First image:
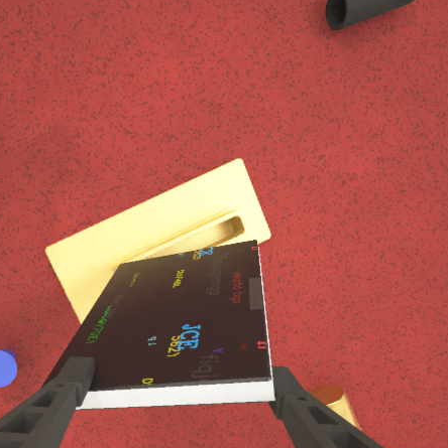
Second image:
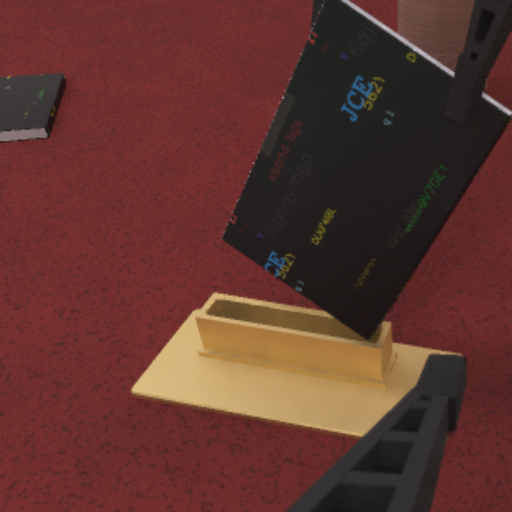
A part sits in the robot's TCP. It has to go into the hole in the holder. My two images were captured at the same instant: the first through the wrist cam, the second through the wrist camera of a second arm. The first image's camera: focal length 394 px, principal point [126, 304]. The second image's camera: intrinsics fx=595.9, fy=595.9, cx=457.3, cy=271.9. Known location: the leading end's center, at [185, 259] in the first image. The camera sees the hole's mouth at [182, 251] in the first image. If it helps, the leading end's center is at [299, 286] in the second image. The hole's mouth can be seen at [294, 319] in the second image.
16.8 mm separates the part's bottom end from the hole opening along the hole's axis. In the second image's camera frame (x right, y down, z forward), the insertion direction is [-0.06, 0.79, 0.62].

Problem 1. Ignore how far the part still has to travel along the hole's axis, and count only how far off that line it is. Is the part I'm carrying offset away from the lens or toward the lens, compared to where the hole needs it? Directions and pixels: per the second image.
It's offset away from the lens.

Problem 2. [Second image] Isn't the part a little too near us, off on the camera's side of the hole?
No
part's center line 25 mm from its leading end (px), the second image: [323, 240]
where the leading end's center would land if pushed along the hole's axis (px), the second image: [303, 316]

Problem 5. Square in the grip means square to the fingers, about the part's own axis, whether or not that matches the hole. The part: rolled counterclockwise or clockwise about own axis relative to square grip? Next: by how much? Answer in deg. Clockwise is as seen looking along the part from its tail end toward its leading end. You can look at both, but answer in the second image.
15° counterclockwise

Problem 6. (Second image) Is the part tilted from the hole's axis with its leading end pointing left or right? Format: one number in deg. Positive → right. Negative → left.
-28

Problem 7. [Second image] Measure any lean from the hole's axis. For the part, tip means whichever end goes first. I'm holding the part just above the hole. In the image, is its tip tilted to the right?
No

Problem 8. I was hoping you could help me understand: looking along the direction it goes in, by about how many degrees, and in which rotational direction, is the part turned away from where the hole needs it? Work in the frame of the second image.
10° clockwise

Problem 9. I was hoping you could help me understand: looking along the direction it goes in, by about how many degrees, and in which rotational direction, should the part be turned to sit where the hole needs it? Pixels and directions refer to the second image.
10° counterclockwise
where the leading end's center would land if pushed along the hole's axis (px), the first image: [179, 258]
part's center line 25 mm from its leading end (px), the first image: [179, 279]
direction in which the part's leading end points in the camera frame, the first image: [0.24, -0.49, 0.84]
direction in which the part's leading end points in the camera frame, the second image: [-0.51, 0.75, 0.43]
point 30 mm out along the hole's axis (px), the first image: [194, 252]
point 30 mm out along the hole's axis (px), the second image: [286, 264]

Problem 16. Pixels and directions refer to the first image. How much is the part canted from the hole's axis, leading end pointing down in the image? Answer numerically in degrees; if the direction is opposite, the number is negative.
-21
